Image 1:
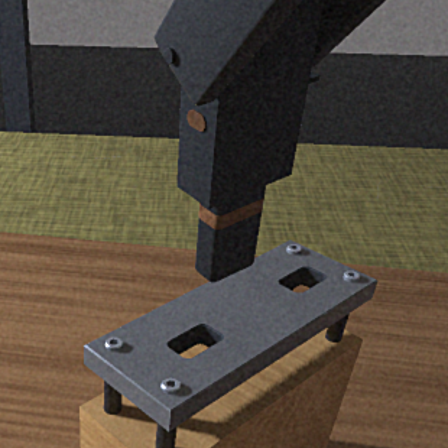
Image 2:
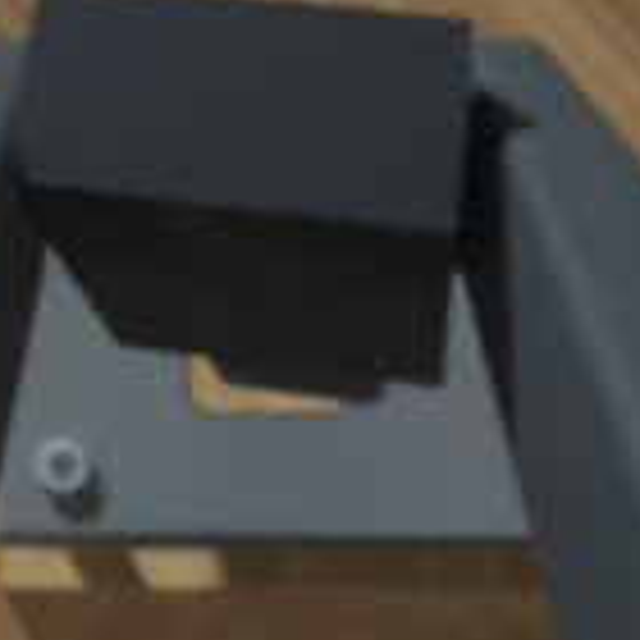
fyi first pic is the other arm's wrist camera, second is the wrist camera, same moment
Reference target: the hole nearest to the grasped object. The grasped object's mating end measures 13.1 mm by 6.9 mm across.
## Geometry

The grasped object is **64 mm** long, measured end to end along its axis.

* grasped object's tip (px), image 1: (224, 266)
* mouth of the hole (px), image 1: (195, 340)
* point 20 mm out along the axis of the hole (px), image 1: (204, 273)
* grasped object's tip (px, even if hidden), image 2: (305, 350)
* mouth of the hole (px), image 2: (269, 363)
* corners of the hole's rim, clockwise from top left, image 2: (190, 318), (347, 319), (350, 409), (189, 408)
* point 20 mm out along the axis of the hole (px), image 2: (280, 304)
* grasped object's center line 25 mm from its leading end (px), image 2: (286, 277)
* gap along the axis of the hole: 23 mm
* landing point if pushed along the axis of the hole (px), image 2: (289, 415)
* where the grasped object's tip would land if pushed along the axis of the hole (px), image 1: (212, 345)

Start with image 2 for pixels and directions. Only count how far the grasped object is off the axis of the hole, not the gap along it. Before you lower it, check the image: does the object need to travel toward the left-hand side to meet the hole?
Yes

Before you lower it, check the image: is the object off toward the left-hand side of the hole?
No

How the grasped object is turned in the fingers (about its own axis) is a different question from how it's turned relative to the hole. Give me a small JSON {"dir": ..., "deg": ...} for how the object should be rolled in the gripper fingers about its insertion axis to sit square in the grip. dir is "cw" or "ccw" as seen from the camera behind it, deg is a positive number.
{"dir": "ccw", "deg": 8}

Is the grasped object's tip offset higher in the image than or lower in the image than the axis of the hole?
lower

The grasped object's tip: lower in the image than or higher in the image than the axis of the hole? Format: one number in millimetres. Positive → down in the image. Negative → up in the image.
4

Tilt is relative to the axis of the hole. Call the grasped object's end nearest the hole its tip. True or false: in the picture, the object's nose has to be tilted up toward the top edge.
False

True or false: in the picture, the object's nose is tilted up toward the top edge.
True

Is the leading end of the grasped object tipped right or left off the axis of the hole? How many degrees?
right, 6°

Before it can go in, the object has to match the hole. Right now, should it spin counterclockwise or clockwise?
counterclockwise

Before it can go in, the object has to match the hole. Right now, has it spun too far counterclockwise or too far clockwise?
clockwise
